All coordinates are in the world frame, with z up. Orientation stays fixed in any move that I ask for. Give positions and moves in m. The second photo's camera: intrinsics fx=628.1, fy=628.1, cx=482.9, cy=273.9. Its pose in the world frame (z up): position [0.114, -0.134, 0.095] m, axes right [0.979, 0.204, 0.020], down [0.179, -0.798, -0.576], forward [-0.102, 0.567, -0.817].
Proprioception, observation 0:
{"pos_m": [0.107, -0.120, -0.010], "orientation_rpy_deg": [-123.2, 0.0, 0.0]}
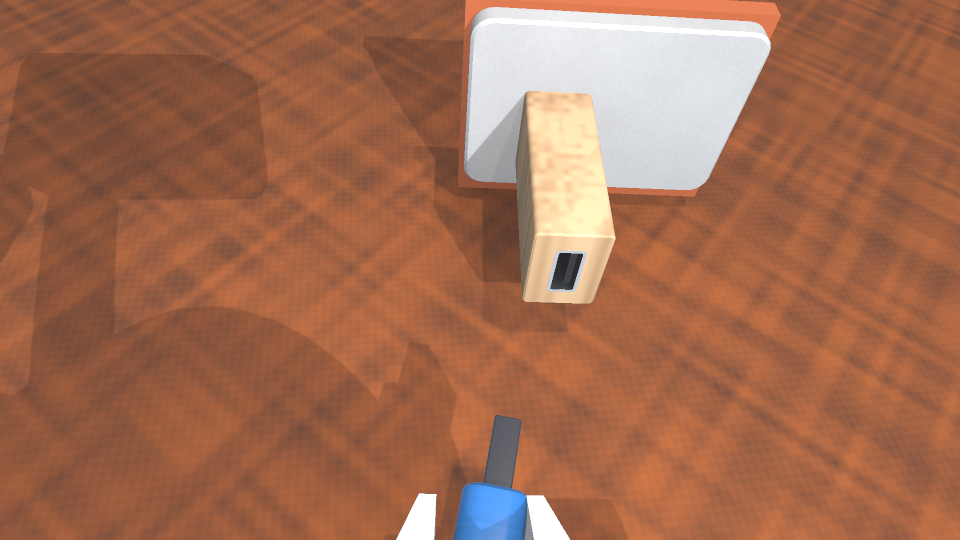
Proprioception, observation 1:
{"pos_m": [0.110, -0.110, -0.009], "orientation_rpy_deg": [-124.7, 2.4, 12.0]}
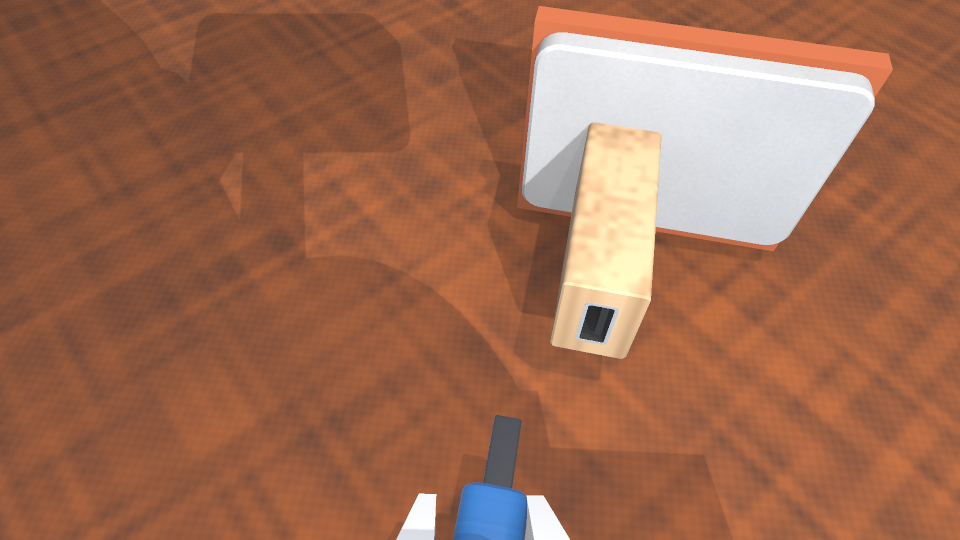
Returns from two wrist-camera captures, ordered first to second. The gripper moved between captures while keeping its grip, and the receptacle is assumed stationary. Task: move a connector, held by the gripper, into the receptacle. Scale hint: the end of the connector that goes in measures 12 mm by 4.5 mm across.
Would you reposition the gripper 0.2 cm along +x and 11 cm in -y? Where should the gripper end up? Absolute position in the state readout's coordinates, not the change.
[0.112, -0.220, -0.009]
